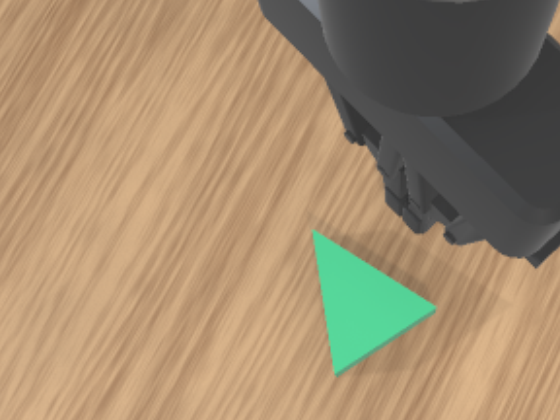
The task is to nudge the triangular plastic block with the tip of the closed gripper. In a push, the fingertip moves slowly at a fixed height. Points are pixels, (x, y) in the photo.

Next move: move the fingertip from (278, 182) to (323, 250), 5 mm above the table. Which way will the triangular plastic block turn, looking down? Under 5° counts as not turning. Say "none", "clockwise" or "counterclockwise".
none
